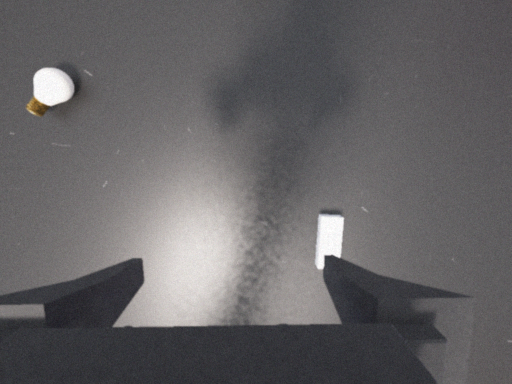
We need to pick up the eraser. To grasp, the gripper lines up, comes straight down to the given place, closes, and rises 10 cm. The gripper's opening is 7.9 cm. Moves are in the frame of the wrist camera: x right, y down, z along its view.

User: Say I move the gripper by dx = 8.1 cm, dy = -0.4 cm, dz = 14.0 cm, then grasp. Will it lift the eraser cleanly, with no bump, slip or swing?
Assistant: Yes
